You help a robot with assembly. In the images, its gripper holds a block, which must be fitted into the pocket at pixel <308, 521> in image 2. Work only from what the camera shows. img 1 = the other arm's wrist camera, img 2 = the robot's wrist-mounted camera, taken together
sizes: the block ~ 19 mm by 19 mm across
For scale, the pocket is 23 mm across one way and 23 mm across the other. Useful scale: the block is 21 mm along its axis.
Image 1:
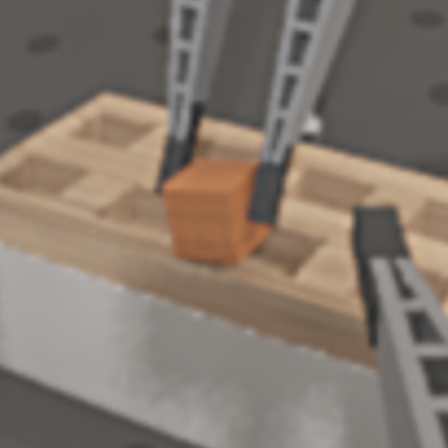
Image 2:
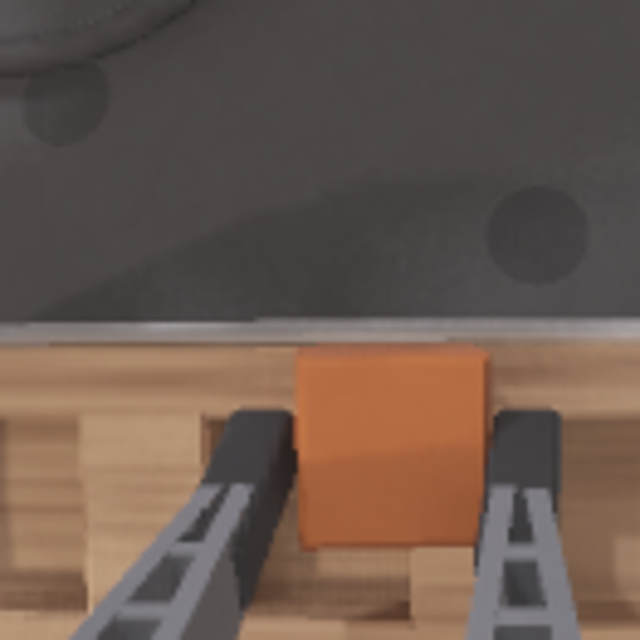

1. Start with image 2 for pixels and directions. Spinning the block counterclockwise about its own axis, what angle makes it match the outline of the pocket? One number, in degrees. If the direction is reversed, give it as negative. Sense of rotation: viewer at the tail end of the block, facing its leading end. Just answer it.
0

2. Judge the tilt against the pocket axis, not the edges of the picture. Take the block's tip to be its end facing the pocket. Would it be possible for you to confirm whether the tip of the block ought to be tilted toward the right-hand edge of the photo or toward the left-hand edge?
It ought to be tilted toward the right-hand edge.

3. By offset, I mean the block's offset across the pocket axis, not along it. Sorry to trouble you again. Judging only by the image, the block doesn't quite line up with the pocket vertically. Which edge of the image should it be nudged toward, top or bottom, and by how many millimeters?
Bottom, 10.5 mm

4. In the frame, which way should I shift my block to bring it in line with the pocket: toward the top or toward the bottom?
bottom
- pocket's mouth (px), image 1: (271,245)
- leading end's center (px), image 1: (223,246)
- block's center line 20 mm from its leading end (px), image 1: (212,177)
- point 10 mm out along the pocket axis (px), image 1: (273,212)
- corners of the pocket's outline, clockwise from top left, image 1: (213,252), (253,216), (327,238), (291,276)
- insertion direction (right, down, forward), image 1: [-0.04, 0.88, 0.47]
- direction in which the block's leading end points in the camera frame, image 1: [0.13, 0.91, 0.39]
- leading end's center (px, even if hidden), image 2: (385,430)
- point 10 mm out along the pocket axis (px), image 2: (289,536)
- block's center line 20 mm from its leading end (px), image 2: (394,452)
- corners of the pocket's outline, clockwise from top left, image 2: (206,419), (407,419), (410,622), (213,618)
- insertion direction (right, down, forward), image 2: [0.00, -0.09, 1.00]
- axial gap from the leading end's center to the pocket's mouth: 1.8 mm
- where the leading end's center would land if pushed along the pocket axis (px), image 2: (387,428)
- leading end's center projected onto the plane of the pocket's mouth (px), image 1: (222,252)

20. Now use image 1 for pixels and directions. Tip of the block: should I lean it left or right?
Left.

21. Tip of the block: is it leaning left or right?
Right.

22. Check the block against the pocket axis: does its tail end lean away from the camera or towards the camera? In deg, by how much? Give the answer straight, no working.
away, 5°
